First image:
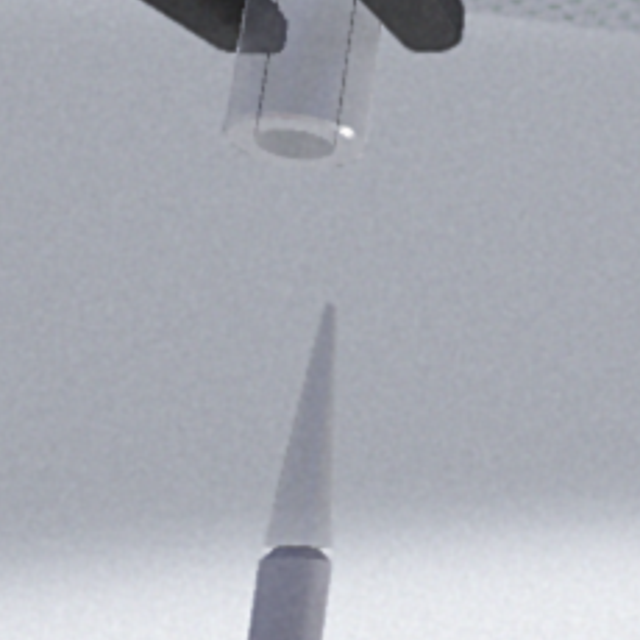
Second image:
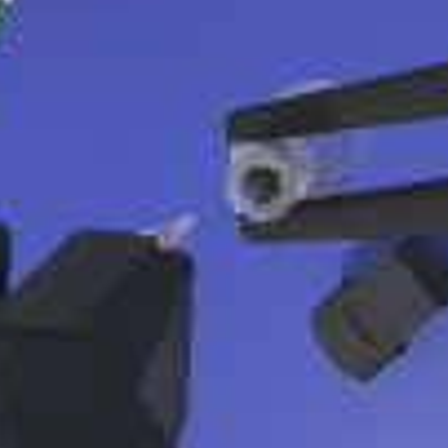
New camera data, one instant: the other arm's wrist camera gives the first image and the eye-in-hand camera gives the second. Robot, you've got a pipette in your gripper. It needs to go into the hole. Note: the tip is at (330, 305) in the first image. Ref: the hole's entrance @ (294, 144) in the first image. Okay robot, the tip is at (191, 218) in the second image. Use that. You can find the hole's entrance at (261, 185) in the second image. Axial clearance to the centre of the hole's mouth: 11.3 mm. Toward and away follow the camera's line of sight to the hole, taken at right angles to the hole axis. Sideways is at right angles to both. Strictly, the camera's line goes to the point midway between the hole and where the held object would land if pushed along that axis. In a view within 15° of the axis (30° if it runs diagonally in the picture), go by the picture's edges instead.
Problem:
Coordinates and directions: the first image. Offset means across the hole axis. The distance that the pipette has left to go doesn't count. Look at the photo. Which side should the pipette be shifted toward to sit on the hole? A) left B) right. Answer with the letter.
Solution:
A
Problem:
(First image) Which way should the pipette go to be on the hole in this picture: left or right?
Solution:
left
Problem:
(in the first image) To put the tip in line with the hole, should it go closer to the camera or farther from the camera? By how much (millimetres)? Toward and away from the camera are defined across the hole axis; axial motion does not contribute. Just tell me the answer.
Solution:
6.9 mm closer
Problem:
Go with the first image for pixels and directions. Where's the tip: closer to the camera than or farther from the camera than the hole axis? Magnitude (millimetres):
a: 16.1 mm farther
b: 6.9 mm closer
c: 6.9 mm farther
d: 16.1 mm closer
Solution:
c
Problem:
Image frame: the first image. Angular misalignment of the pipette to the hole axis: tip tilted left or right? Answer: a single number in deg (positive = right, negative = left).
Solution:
0.0
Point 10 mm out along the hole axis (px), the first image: (277, 259)
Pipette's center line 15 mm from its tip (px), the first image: (306, 483)
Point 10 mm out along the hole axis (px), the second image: (248, 197)
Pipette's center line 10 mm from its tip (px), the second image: (172, 233)
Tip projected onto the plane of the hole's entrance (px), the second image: (209, 203)
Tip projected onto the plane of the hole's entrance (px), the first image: (347, 182)
